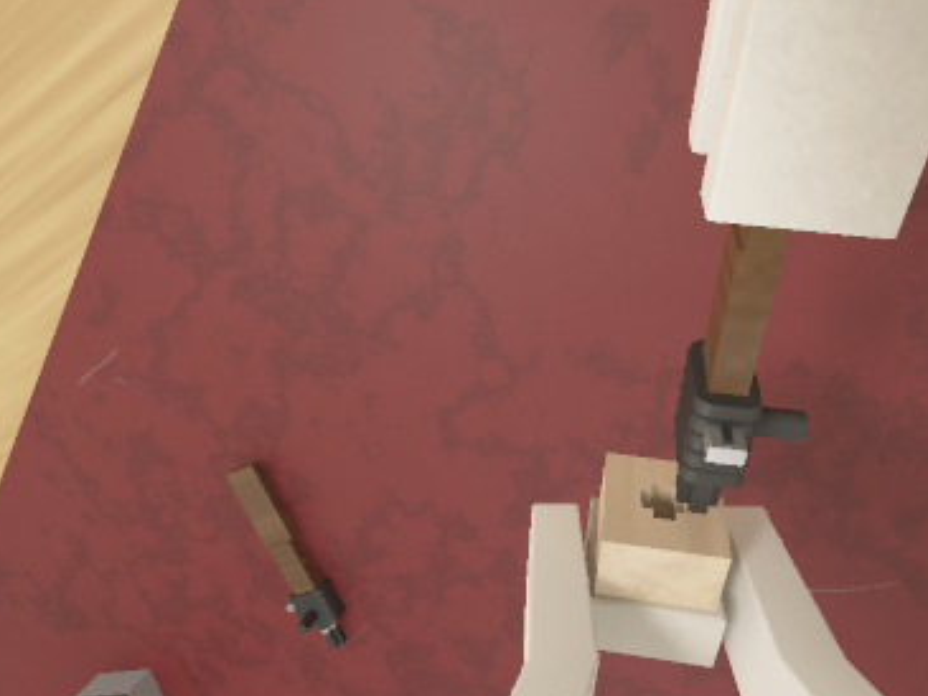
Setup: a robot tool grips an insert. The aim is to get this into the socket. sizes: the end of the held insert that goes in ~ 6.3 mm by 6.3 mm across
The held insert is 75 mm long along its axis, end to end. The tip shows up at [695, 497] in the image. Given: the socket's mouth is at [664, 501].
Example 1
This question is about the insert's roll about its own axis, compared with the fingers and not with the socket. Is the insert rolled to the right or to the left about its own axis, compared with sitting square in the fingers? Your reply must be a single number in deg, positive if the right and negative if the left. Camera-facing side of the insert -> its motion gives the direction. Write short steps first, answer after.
Across its tip, its midline runs from [674, 495] to [716, 500]
Square in the fingers, that would run from [674, 495] to [716, 500]
So it's rolled about 0°
So: 0

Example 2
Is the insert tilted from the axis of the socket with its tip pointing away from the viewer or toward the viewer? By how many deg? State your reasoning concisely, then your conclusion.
If it were straight, the insert would be seen about 46° from end-on
It's seen about 44° from end-on
Its back end leans 46 - 44 = 2° toward the viewer, so its tip points away from the viewer
So: away, 2 deg

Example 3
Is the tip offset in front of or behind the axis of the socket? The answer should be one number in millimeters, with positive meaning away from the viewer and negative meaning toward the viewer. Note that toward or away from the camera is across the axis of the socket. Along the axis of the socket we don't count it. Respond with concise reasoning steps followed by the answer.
Tip at [695, 497], socket at [664, 501]
Gap along the axis ≈ 2.9 mm
Pushed straight in, it lands at [692, 511]
Its miss has a component of 1.1 px toward the viewer
Scale that way ≈ 4.73 px/mm
Offset = 1.1 / 4.73 = 0.2 mm
So: -0.2

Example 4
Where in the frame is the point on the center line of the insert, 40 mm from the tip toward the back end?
[747, 270]

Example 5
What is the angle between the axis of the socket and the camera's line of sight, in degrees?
45 deg

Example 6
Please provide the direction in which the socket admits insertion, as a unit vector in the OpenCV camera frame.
[-0.05, 0.86, 0.51]

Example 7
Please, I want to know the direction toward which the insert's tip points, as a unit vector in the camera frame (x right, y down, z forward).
[-0.03, 0.84, 0.54]
